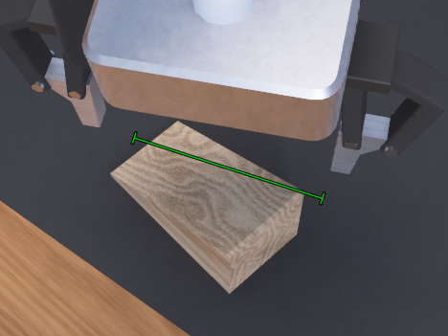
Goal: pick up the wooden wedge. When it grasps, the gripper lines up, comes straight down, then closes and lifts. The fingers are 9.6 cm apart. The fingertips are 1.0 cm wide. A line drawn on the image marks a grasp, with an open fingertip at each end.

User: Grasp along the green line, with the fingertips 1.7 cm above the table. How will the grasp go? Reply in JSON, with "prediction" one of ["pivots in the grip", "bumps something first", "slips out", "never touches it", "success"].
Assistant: {"prediction": "slips out"}
